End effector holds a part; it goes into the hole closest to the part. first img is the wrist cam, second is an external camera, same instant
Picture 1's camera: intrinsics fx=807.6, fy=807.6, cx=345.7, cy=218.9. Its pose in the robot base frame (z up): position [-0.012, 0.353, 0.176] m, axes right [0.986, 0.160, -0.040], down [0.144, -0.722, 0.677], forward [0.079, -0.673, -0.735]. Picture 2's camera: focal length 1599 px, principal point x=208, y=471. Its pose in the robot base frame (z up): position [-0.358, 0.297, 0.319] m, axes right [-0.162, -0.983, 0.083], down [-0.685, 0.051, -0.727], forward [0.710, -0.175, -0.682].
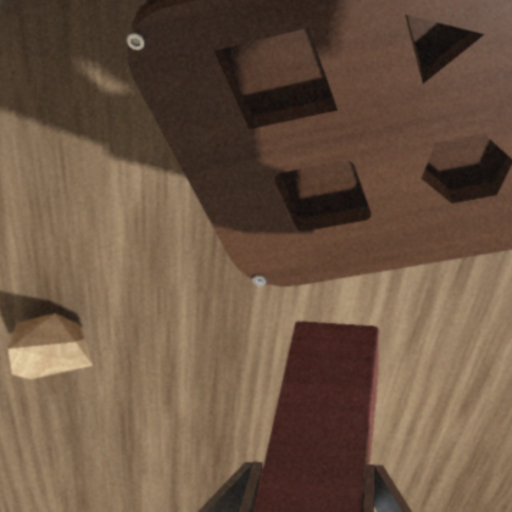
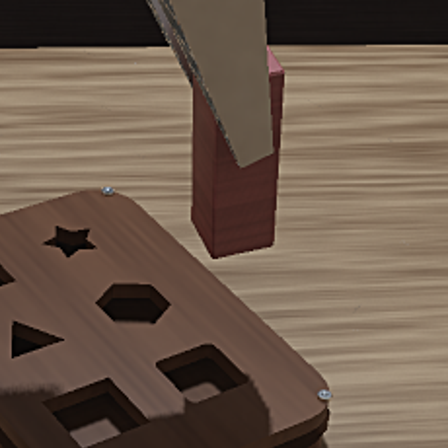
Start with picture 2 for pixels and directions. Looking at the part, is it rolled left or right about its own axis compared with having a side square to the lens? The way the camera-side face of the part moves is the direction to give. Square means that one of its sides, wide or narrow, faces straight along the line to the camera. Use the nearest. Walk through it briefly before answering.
Across its tip, its midline runs from x=203, y=240 to x=260, y=227
Square to the camera, that would run from x=201, y=232 to x=262, y=235
So it's rolled about 21° right
=> right
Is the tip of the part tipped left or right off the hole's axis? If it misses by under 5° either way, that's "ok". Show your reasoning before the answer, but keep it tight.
Tip at x=232, y=233
20 mm back along its center line: x=234, y=176
If it were straight, that would be at x=239, y=173
The difference has a component of 4.3 px left
At about 3.69 px/mm, that's 4.3 / 3.69 = 1.2 mm
Its back end leans asin(1.2 / 20) = 3° that way, so its tip points right
=> ok
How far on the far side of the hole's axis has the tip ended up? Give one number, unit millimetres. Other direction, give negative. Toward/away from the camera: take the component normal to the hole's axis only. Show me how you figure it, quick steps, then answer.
Picture 2: tip at x=232, y=233, hole at x=201, y=372
Picture 1: tip at x=337, y=350, hole at x=323, y=197
Let g be the gap along the axis, d the offset away from picture 2's camera, and s the offset to the right in picture 2
s ≈ 4.4 mm
In picture 2 it looks 39.3 mm out along the axis: 0.77 g + 0.64 d = 39.3
In picture 1 it looks 6.3 mm across the axis (right is positive): 0.95 d - 0.3 s = 6.3
Solving: g = 44.4 mm, d = 8.0 mm
=> 8.0
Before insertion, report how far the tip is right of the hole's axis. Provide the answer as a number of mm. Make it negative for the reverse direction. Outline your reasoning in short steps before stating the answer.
Tip at x=232, y=233, hole at x=201, y=372
Gap along the axis ≈ 44.4 mm
Pushed straight in, it lands at x=218, y=356
Its miss has a component of 14.8 px right
Scale that way ≈ 3.36 px/mm
Offset = 14.8 / 3.36 = 4.4 mm
=> 4.4
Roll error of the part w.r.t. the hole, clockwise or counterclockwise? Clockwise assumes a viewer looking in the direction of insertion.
clockwise
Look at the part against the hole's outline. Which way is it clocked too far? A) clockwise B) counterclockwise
A
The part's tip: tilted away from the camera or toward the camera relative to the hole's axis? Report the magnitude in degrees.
away, 5°
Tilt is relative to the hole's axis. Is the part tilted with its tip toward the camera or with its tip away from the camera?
It's tilted 5° with its tip away from the camera.
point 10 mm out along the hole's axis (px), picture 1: x=321, y=223
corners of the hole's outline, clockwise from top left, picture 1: x=272, y=174, x=351, y=158, x=373, y=219, x=298, y=232
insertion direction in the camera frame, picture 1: [0.04, -0.68, 0.74]
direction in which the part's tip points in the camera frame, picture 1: [0.11, -0.60, 0.79]
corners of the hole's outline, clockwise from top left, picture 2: x=152, y=363, x=210, y=341, x=251, y=381, x=192, y=404
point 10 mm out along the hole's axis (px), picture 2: x=204, y=345
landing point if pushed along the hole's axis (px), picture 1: x=345, y=217
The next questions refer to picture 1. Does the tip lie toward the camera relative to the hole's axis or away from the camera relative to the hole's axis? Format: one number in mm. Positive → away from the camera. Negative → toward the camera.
6.7
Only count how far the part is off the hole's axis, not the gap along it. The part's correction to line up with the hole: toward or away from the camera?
Toward
